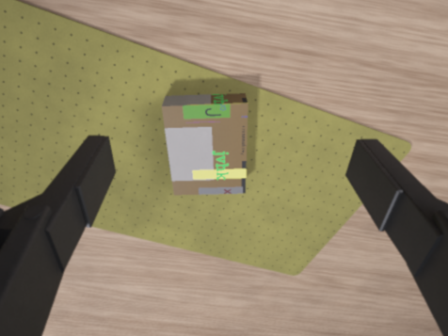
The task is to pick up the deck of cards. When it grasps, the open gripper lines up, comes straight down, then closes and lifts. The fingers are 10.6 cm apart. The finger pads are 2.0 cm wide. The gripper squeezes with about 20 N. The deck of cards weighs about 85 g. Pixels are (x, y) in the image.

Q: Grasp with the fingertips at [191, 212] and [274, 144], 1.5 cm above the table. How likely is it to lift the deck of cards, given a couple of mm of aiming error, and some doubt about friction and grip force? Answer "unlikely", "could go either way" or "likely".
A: unlikely
